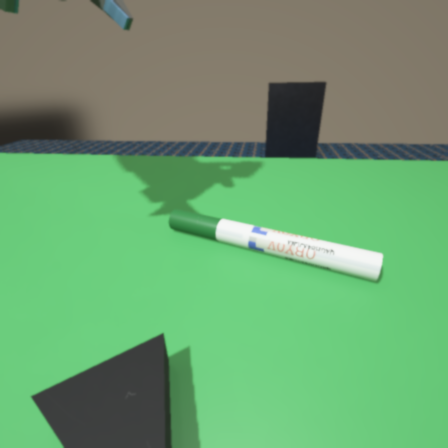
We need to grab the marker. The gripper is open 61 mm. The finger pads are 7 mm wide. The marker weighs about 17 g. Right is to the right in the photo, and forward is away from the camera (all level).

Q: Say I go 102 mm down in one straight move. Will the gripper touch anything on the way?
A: No.
